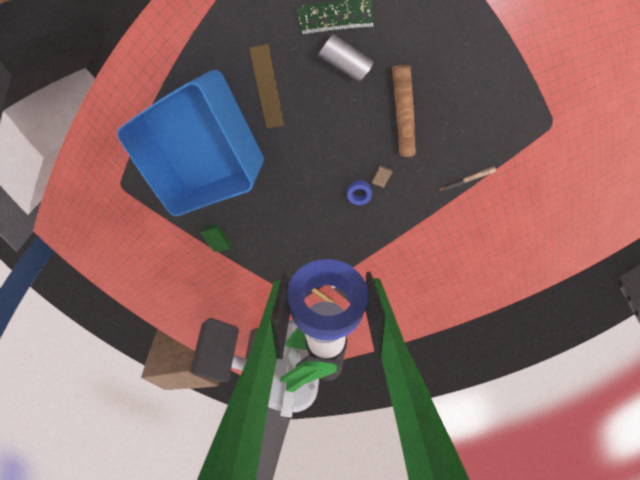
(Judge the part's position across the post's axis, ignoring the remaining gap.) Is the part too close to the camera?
No.
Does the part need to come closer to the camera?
Yes.
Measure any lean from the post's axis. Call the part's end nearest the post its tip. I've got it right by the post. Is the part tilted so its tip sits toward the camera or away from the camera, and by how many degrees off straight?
Tip toward the camera, 4°
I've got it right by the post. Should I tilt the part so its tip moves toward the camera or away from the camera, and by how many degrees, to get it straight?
Tip away from the camera, 4°
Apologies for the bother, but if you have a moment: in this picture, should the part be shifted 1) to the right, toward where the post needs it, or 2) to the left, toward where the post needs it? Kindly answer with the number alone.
2
